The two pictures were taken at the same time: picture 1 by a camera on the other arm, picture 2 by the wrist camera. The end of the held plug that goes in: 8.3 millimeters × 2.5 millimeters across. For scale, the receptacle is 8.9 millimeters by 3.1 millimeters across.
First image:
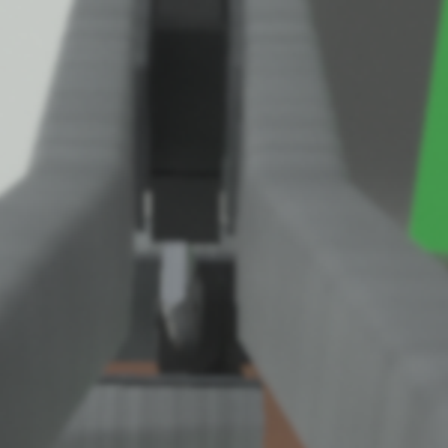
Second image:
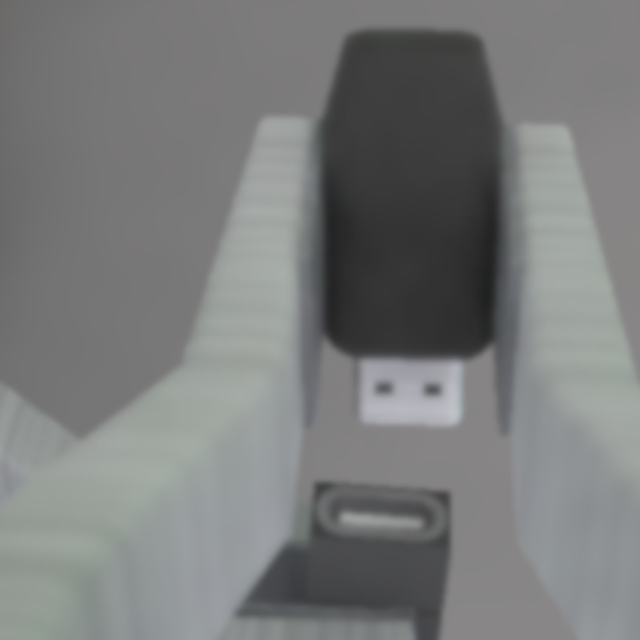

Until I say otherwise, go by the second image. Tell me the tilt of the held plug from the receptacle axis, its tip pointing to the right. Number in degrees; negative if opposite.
4

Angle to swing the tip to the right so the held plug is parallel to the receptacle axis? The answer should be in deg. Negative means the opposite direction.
-4

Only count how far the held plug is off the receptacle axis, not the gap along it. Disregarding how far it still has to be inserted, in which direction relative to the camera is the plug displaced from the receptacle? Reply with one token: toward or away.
toward

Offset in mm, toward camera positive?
0.8 mm

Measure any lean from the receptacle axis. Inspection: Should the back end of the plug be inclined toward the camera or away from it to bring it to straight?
The back end should be inclined 11° toward the camera.

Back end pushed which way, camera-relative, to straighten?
Toward the camera.

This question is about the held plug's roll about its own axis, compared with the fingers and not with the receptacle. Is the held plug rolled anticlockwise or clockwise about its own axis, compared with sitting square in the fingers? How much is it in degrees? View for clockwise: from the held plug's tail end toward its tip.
0°
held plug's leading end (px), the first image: (175, 267)
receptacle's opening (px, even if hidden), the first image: (186, 187)
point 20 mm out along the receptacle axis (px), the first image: (183, 332)
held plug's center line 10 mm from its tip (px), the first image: (194, 339)
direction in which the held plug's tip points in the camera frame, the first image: [-0.19, -0.82, -0.54]
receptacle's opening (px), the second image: (381, 513)
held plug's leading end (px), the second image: (407, 416)
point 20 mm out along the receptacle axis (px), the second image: (398, 333)
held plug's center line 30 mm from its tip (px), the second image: (413, 52)
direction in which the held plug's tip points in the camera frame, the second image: [0.01, 0.94, 0.35]
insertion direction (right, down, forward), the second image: [-0.04, 0.85, 0.52]
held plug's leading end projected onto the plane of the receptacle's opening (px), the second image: (397, 523)
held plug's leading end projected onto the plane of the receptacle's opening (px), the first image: (176, 175)

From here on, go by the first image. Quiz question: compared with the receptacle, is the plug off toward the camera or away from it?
Away from it

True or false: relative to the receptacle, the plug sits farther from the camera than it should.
True

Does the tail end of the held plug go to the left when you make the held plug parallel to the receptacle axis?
yes

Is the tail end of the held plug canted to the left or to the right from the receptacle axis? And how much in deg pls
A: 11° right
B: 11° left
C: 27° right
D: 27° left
A
